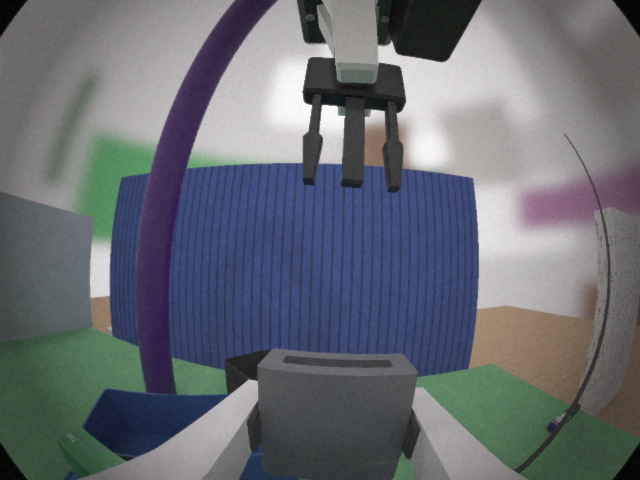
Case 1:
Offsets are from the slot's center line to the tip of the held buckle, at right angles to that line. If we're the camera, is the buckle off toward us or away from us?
toward us

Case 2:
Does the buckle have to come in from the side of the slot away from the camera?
No

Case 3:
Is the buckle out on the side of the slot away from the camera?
No

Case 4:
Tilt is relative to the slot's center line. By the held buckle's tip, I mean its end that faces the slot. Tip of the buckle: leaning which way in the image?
Left

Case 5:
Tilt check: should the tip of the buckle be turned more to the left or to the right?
right

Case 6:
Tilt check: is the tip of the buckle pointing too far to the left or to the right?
left

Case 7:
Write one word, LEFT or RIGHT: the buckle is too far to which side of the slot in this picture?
RIGHT

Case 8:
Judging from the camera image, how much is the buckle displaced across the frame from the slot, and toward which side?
1.7 mm toward the right

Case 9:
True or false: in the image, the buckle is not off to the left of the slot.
True
